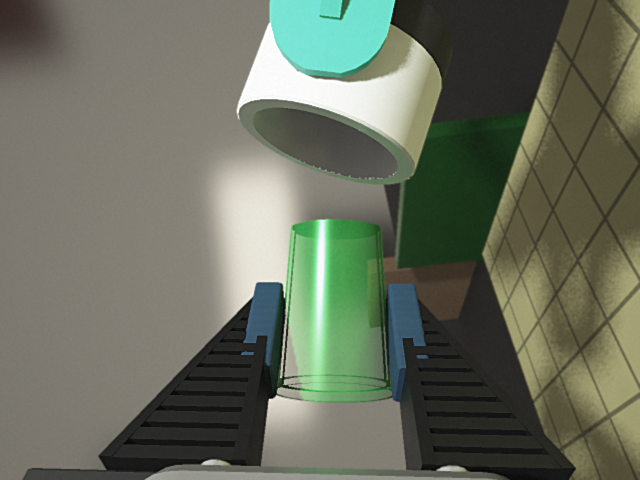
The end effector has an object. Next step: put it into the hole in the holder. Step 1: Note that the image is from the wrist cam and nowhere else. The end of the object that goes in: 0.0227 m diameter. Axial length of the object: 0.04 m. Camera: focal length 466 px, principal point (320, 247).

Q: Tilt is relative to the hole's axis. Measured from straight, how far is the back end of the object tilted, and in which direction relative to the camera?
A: 2°, toward the camera
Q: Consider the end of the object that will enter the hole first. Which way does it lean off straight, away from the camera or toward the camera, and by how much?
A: Away from the camera, 2°
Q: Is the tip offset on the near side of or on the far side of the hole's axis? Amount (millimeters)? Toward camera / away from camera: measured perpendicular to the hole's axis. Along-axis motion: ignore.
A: Far side, 30.7 mm
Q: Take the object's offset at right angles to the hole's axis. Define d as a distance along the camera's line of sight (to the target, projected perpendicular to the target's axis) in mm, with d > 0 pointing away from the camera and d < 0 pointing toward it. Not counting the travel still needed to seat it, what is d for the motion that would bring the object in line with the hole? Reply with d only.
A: -30.7
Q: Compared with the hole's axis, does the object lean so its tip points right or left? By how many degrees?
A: Left, 18°
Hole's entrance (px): (324, 147)
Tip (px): (335, 228)
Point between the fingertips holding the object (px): (335, 300)
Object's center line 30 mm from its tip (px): (334, 350)
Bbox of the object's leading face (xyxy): [290, 219, 381, 236]
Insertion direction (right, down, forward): [0.32, -0.94, 0.13]
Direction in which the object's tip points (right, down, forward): [0.02, -0.99, 0.15]
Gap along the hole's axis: 8.6 mm
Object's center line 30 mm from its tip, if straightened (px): (297, 343)
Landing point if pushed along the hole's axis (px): (346, 197)
